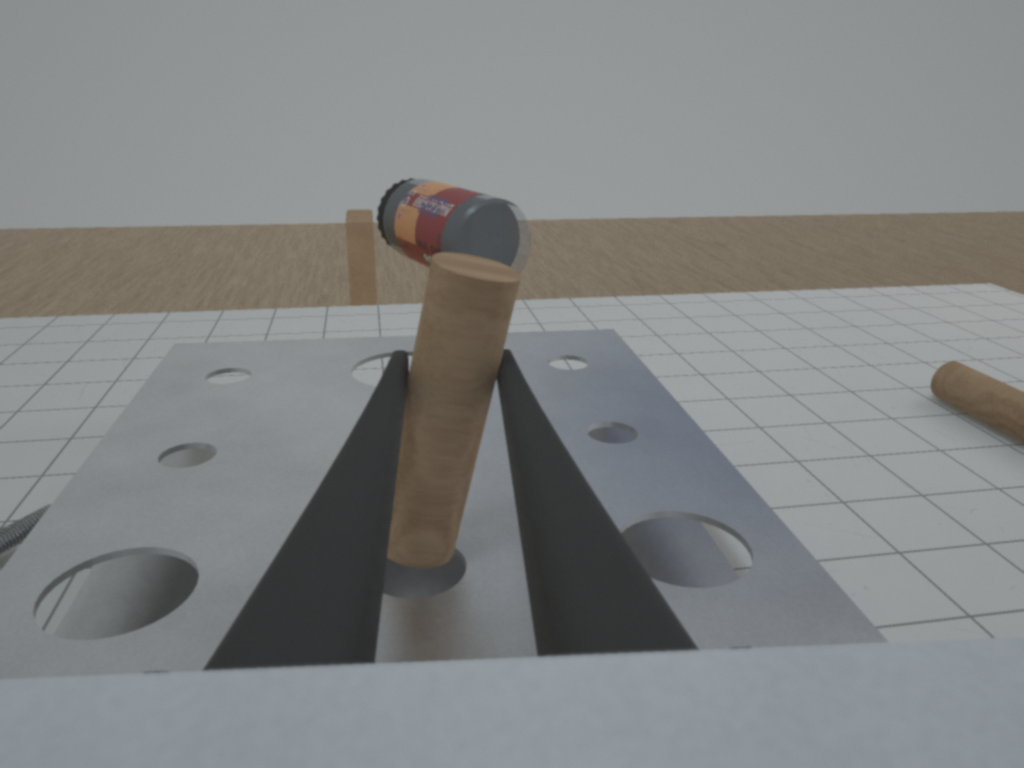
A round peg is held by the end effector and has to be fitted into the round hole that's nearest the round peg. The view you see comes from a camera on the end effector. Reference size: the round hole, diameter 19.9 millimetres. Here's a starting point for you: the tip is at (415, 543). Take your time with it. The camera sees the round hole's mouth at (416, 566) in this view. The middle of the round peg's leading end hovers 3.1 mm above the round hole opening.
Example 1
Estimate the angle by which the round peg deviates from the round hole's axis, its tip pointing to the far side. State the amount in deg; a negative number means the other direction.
2
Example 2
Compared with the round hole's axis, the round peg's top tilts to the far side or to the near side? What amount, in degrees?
2° to the near side
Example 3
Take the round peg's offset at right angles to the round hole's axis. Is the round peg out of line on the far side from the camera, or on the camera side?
On the far side from the camera, 3.4 mm.
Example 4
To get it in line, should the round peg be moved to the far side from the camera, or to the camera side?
To the camera side, 3.4 mm.
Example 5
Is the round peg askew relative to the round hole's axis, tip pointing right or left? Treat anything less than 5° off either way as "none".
Left
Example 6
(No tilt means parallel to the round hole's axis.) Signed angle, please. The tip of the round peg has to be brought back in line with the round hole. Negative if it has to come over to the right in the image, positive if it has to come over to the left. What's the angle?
-12°
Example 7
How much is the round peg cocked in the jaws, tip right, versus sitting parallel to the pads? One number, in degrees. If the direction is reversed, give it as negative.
-12
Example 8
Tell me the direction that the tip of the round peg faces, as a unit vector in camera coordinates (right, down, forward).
[-0.23, 0.90, 0.37]
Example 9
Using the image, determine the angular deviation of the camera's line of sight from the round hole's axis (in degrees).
55
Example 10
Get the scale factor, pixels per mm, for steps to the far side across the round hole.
3.0
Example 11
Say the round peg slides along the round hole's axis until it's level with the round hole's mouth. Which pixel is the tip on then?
(416, 556)
